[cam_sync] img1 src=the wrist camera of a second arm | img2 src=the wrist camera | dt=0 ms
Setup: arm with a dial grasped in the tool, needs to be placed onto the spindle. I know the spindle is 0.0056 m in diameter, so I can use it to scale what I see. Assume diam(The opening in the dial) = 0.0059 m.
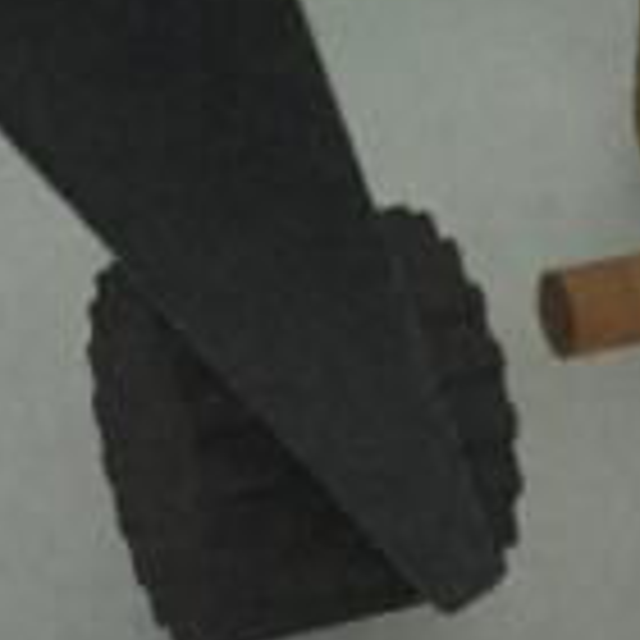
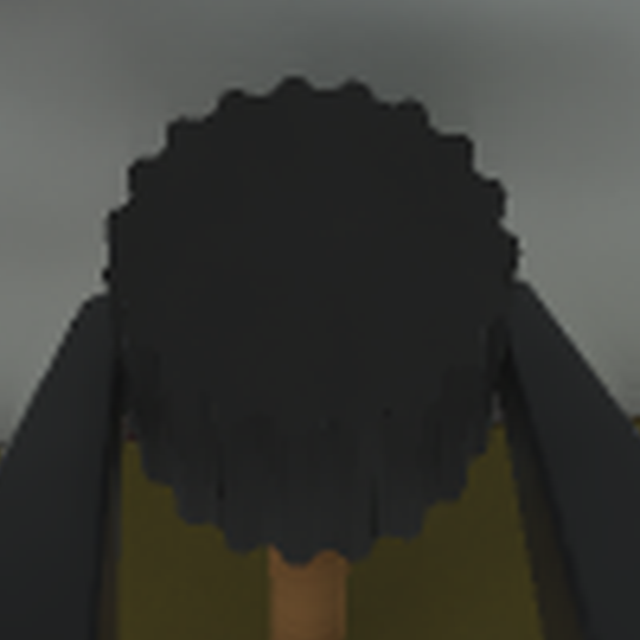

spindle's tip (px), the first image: (556, 315)
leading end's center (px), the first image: (439, 397)
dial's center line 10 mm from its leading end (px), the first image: (286, 431)
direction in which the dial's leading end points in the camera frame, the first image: [0.96, -0.22, 0.19]
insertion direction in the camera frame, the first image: [0.96, -0.22, 0.19]
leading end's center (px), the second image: (309, 394)
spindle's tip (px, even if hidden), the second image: (309, 504)
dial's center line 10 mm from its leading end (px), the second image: (310, 320)
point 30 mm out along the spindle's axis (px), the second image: (311, 281)
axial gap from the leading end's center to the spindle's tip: 8 mm
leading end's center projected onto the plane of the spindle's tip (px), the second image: (309, 444)
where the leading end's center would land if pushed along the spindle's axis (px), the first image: (550, 373)
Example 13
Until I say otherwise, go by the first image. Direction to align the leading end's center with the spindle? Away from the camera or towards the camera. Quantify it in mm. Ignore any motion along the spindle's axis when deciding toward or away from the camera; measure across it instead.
3 mm towards
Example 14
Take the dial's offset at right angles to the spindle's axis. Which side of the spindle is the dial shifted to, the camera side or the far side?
The far side, 3 mm.
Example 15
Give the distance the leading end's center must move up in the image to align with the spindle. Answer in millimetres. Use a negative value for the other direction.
3
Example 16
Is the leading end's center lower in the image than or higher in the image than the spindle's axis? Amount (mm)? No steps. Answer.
3 mm lower
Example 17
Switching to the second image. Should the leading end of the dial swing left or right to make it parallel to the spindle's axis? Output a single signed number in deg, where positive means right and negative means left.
0
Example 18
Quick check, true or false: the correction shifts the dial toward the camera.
True
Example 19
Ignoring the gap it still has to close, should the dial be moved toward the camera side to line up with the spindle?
Yes
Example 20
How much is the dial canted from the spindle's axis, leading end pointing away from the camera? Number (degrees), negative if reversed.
0
